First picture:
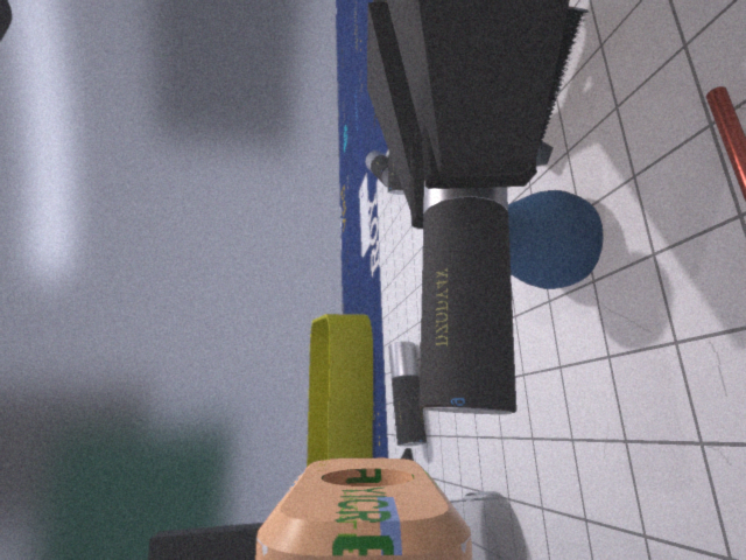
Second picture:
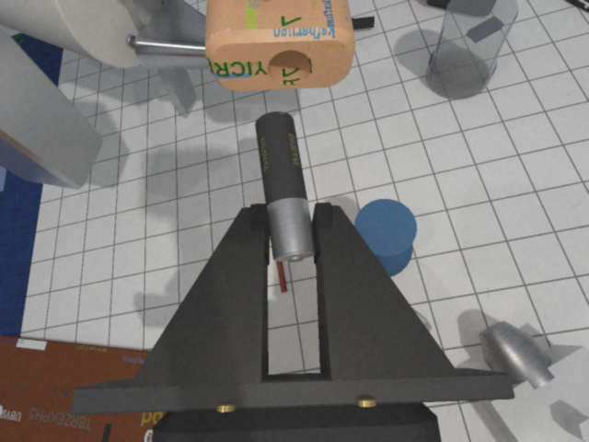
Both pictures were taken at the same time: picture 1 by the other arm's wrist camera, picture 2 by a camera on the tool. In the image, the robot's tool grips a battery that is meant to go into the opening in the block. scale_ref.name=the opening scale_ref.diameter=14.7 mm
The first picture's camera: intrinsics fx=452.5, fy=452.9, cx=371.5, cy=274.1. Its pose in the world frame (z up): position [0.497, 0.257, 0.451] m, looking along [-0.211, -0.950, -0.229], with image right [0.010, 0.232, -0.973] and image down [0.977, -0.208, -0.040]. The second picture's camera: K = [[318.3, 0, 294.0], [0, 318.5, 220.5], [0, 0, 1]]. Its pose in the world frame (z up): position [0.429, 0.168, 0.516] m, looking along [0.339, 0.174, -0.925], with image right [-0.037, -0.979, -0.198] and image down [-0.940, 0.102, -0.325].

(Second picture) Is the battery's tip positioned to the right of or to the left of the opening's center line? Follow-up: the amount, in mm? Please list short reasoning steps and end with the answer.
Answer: Tip at [274, 122], opening at [289, 68]
Gap along the axis ≈ 10.0 mm
Pushed straight in, it lands at [273, 100]
Its miss has a component of 18.8 px to the left
Scale that way ≈ 2.83 px/mm
Offset = 18.8 / 2.83 = 6.6 mm
=> left, 6.6 mm
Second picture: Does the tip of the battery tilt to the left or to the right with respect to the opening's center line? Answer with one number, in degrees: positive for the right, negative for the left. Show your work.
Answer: Tip at [274, 122]
50 mm back along its center line: [295, 257]
If it were straight, that would be at [282, 256]
The difference has a component of 12.9 px to the right
At about 3.15 px/mm, that's 12.9 / 3.15 = 4.1 mm
Its rear end leans asin(4.1 / 50) = 5° that way, so its tip points to the left
=> -5
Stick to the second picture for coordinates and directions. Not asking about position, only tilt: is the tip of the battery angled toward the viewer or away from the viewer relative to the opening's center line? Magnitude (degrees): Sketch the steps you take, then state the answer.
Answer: Tip at [274, 122]
50 mm back along its center line: [295, 257]
If it were straight, that would be at [282, 256]
The difference has a component of 2.5 px away from the viewer
At about 0.72 px/mm, that's 2.5 / 0.72 = 3.5 mm
Its rear end leans asin(3.5 / 50) = 4° that way, so its tip points toward the viewer
=> toward, 4°
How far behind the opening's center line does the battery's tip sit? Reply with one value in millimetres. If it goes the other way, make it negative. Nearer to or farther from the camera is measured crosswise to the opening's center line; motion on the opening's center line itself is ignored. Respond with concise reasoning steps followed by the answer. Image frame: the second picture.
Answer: The second picture: tip at [274, 122], opening at [289, 68]
The first picture: tip at [466, 411], opening at [368, 476]
Let g be the gap along the axis, d the offset away from the second picture's camera, and s the offset to the right in the second picture
s ≈ -6.7 mm
In the second picture it looks 17.2 mm out along the axis: 0.71 g + 0.71 d + 0.03 s = 17.2
In the first picture it looks 14.8 mm across the axis (right is positive): 1.0 d - 0.04 s = 14.8
Solving: g = 10.0 mm, d = 14.5 mm
=> 14.5
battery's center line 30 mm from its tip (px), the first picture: [465, 228]
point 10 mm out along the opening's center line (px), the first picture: [367, 410]
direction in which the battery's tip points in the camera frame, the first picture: [-0.06, 0.94, -0.32]
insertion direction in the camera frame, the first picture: [0.01, 0.97, -0.24]
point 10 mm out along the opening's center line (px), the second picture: [291, 93]
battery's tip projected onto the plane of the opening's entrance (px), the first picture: [470, 483]
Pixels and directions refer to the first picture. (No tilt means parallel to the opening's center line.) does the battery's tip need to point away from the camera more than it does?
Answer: yes
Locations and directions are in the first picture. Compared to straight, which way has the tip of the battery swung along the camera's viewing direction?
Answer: Toward the camera
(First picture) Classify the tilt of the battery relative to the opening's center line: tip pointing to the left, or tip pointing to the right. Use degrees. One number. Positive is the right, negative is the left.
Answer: -3
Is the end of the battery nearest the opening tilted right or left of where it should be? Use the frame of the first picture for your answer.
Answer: left
